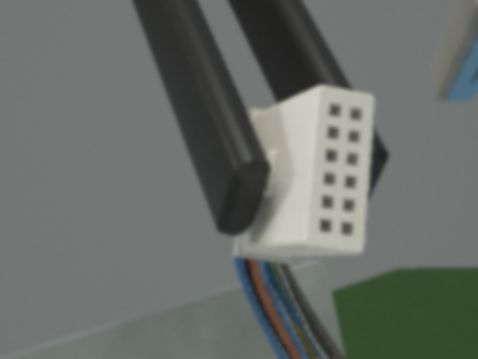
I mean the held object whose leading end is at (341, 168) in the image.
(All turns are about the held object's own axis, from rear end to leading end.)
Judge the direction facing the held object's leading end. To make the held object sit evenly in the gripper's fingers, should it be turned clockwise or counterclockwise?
counterclockwise
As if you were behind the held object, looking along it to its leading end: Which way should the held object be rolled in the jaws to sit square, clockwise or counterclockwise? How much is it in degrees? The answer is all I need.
clockwise, 13.8°
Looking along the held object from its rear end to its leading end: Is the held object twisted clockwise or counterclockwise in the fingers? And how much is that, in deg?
counterclockwise, 13.8°
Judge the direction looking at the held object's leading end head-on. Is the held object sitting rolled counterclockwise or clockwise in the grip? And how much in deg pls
clockwise, 13.8°
